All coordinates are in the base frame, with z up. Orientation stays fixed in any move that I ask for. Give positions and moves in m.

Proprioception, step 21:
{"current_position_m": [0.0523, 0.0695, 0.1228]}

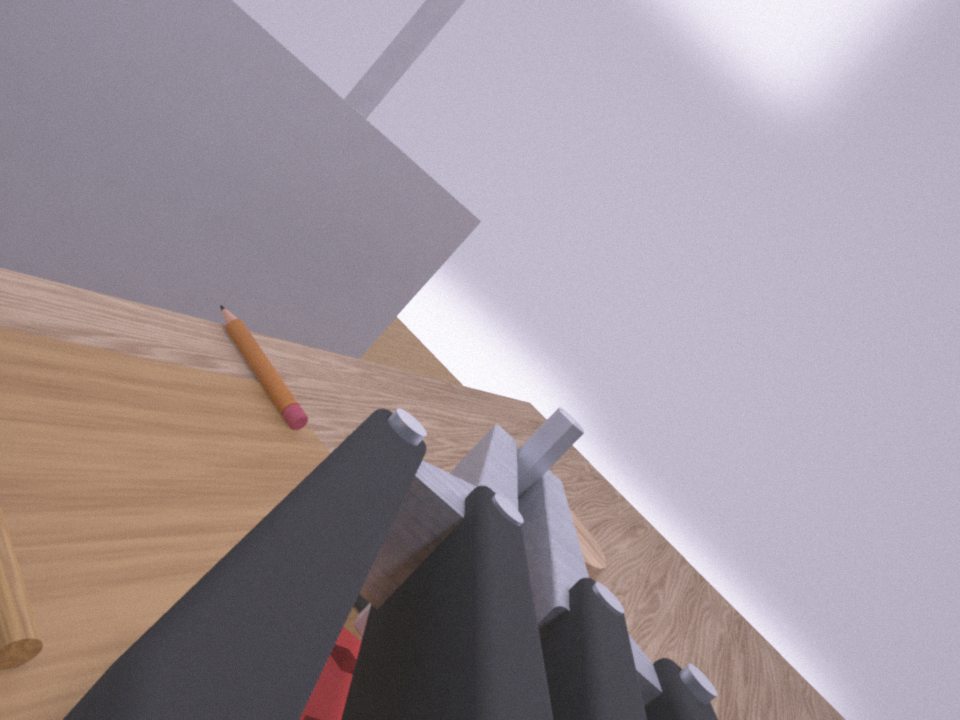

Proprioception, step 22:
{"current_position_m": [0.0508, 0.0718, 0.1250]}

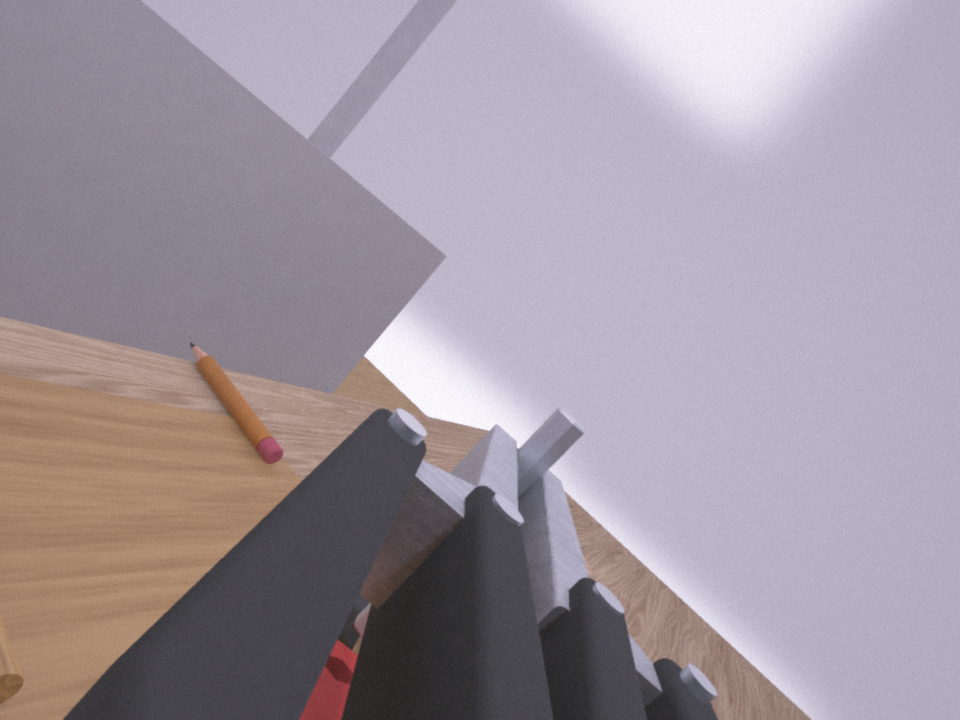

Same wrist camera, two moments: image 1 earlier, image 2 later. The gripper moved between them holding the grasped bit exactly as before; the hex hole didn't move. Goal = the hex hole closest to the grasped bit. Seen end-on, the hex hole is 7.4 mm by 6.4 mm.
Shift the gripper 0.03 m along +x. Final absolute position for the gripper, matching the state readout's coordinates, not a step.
[0.0808, 0.0718, 0.1250]
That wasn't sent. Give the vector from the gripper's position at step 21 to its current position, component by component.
[-0.0015, 0.0023, 0.0022]
